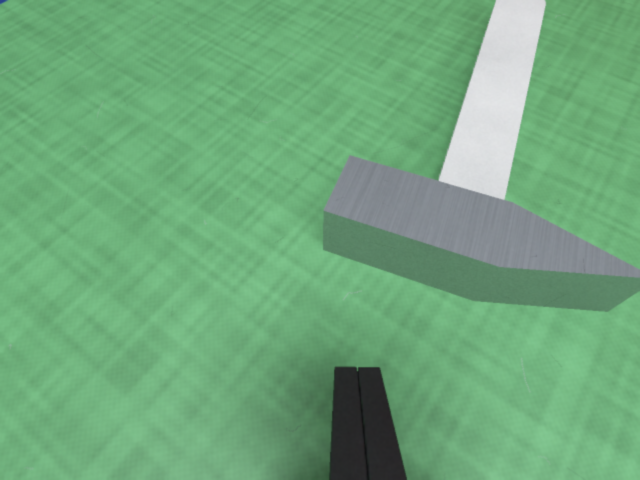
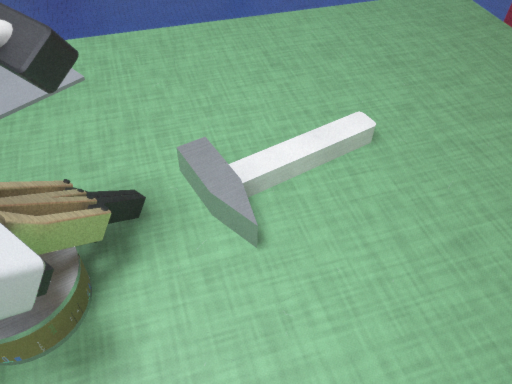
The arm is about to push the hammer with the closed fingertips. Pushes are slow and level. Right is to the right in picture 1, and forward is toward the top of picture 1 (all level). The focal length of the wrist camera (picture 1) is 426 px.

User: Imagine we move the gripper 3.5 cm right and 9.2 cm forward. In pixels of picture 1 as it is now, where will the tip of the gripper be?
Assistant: (429, 162)

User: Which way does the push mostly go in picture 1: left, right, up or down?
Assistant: up

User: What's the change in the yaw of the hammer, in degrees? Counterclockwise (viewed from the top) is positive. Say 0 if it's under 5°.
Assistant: -49

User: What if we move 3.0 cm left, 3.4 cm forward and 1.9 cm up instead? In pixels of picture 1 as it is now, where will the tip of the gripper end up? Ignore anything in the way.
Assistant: (258, 265)

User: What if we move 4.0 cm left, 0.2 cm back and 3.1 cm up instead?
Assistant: (201, 372)

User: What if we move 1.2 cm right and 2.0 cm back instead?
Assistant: (402, 463)

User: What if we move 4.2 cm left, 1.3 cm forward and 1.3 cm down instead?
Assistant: (232, 361)
